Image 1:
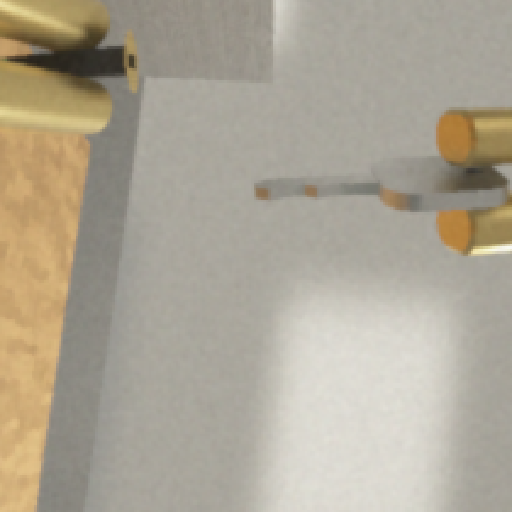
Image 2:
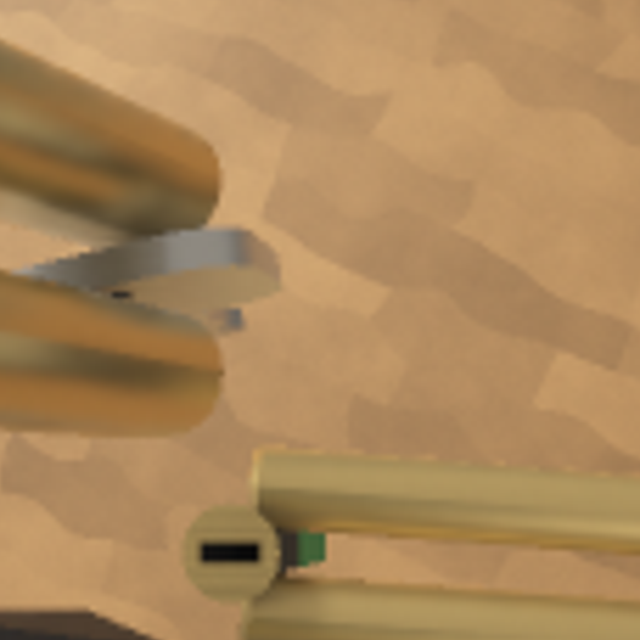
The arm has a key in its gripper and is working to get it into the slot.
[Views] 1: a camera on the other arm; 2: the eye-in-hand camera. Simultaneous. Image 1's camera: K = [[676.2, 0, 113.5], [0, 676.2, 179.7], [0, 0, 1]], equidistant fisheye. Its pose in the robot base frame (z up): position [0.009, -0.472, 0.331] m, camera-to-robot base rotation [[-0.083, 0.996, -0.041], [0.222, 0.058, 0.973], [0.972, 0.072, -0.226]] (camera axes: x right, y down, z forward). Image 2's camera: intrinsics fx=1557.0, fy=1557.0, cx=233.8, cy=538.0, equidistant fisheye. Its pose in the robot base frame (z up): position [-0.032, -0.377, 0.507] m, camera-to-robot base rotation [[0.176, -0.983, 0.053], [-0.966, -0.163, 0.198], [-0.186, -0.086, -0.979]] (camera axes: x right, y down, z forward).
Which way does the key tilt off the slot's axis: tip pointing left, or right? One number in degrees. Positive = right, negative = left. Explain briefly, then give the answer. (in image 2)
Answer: Tip at [222, 326]
50 mm back along its center line: [98, 272]
If it were straight, that would be at [104, 264]
The difference has a component of 6.4 px left
At about 10.8 px/mm, that's 6.4 / 10.8 = 0.6 mm
Its tail end leans asin(0.6 / 50) = 1° that way, so its tip points right
So: 1
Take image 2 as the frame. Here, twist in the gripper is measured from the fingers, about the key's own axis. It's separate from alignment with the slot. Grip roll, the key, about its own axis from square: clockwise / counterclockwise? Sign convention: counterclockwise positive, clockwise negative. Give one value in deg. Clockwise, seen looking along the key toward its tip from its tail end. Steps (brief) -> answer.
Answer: Across its tip, its midline runs from [220, 316] to [224, 336]
Square in the fingers, that would run from [222, 316] to [222, 337]
So it's rolled about 10° counterclockwise
So: 10
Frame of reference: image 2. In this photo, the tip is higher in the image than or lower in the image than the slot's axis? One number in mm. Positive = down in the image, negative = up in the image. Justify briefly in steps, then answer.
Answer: Tip at [222, 326], slot at [230, 553]
Gap along the axis ≈ 24.5 mm
Pushed straight in, it lands at [260, 346]
Its miss has a component of 206.9 px up in the image
Scale that way ≈ 7.4 px/mm
Offset = 206.9 / 7.4 = 28.0 mm
So: -28.0
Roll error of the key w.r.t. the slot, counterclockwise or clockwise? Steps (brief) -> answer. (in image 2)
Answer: Across its tip, its midline runs from [220, 316] to [224, 336]
Matched to the slot, that would run from [222, 316] to [222, 337]
So it's rolled about 10° counterclockwise
So: counterclockwise
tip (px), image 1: [254, 190]
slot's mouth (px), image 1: [131, 61]
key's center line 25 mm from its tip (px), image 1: [375, 184]
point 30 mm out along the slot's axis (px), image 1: [274, 52]
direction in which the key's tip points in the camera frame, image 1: [-0.98, 0.05, 0.21]
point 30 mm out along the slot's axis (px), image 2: [177, 561]
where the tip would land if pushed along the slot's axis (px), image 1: [135, 194]
